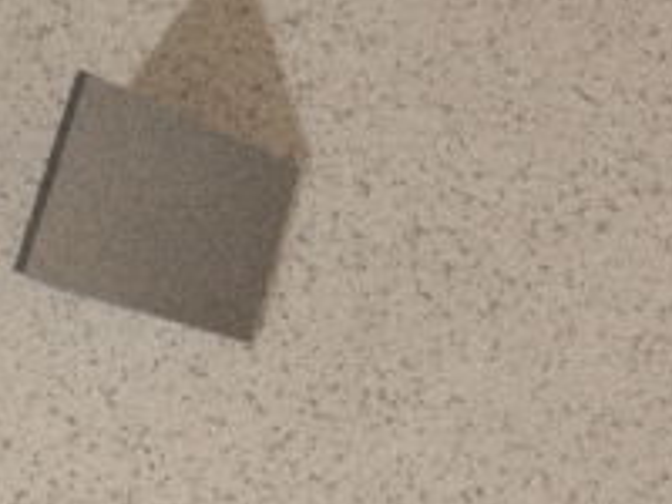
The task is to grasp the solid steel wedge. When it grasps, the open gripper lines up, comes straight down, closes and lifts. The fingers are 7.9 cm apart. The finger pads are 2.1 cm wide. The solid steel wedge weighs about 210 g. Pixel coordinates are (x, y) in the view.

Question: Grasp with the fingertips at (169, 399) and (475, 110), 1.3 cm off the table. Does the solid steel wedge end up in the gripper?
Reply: No.
